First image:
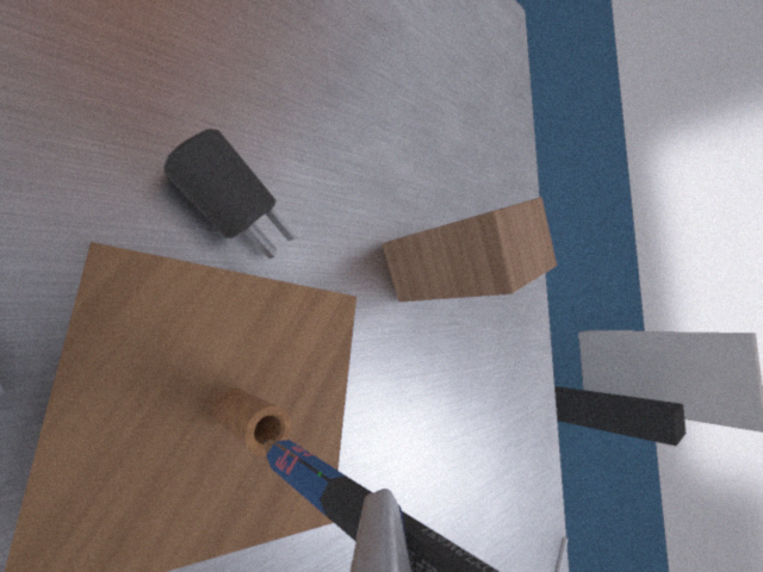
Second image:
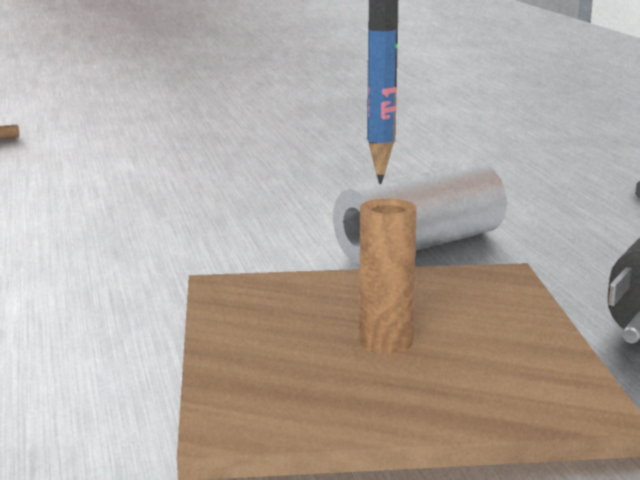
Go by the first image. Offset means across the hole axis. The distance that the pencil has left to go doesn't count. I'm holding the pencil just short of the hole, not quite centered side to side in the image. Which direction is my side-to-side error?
Leftward.
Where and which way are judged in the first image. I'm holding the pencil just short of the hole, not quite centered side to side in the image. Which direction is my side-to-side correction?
Rightward.
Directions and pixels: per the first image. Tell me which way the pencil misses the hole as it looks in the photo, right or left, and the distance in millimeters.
Left, 3.6 millimeters
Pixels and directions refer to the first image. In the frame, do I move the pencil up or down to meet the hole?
up
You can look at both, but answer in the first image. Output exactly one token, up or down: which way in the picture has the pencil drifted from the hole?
down
